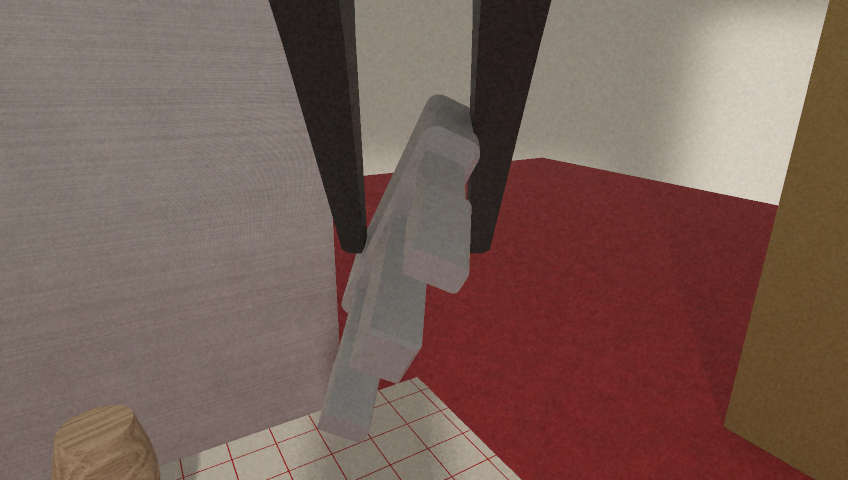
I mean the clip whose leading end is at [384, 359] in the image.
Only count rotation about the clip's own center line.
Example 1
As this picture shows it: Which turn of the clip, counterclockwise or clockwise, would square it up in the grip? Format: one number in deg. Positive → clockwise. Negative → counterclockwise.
-25.2

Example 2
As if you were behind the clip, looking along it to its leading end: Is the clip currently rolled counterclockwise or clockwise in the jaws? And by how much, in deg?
25.2° counterclockwise
